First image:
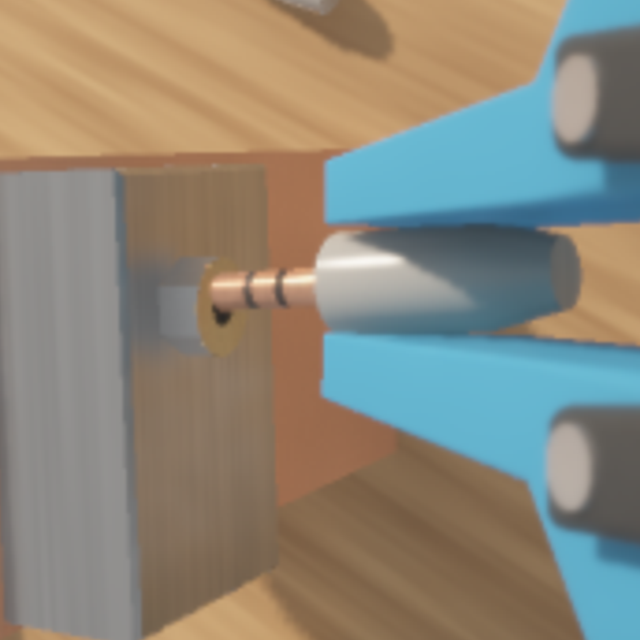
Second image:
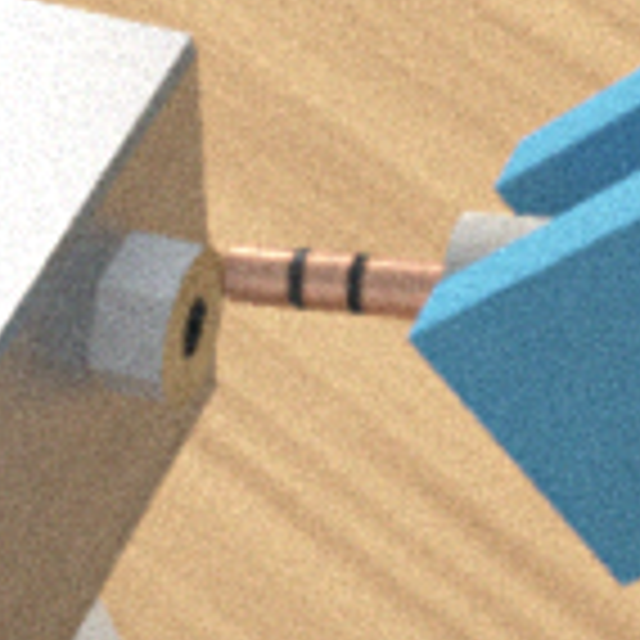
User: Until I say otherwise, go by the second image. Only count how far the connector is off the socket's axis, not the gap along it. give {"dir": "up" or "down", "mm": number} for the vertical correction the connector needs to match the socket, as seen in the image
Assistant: {"dir": "down", "mm": 3.5}
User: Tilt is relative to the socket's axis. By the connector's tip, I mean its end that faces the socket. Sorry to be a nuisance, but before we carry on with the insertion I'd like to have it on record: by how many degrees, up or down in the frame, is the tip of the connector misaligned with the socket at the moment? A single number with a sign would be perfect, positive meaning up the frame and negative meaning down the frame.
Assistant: -7.4°
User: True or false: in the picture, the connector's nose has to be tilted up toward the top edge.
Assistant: True
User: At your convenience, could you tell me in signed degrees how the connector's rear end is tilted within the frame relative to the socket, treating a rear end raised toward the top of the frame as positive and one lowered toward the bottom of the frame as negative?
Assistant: +7.4°
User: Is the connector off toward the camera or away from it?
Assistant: toward
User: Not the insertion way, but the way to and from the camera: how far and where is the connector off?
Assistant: 1.0 mm too close to the camera
